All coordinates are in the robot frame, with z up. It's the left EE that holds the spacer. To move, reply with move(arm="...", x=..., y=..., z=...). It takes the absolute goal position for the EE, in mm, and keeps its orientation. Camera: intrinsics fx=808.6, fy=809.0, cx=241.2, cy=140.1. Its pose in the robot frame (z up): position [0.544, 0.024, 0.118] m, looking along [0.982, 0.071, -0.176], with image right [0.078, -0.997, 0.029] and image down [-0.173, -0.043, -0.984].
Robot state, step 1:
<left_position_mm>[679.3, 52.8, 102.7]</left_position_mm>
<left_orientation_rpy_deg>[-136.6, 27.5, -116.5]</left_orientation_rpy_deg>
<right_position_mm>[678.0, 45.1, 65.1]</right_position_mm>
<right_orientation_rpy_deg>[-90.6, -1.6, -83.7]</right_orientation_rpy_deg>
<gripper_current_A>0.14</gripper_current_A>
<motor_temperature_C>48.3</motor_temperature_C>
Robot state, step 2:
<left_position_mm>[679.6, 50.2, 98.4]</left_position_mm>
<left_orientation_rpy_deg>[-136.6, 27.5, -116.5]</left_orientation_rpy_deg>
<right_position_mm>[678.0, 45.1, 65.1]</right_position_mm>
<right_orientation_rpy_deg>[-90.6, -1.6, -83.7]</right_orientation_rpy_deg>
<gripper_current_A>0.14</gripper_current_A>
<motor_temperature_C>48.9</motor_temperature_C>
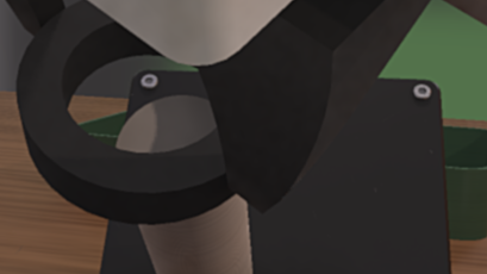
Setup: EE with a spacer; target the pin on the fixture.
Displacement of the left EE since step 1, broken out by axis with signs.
[0.3, -2.6, -4.3]

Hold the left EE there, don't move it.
move(arm="left", x=679.6, y=50.2, z=98.4)

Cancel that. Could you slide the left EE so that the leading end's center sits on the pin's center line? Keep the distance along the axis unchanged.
move(arm="left", x=677.0, y=44.9, z=95.3)

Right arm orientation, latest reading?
[-90.6, -1.6, -83.7]
